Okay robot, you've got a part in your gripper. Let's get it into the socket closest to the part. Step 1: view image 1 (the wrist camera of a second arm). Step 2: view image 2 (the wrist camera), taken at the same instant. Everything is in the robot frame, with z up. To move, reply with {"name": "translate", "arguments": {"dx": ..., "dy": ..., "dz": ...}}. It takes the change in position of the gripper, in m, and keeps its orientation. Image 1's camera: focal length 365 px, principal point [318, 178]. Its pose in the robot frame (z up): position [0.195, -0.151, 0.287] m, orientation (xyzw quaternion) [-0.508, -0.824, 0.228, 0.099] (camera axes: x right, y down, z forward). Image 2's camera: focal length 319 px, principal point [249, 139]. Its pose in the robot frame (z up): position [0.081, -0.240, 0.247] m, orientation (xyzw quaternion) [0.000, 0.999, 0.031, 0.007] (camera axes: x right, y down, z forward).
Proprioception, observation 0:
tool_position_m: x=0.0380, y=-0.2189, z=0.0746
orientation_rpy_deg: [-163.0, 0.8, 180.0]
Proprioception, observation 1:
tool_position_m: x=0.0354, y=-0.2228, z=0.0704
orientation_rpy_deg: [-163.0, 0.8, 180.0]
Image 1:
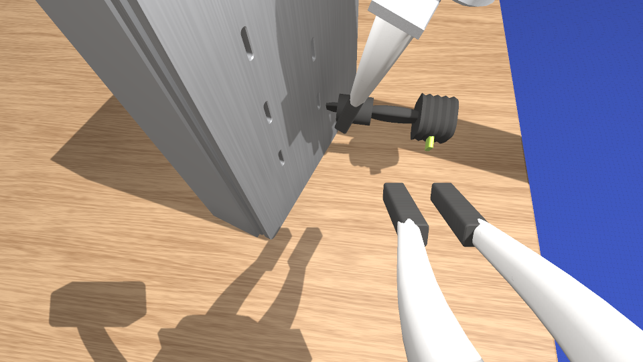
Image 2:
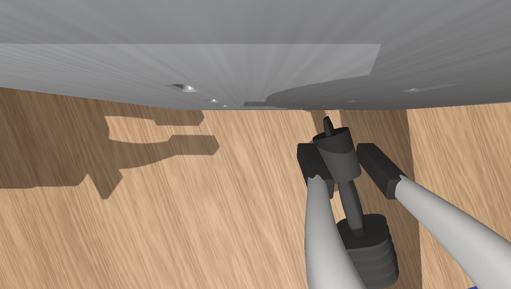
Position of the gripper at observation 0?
x=0.0380, y=-0.2189, z=0.0746
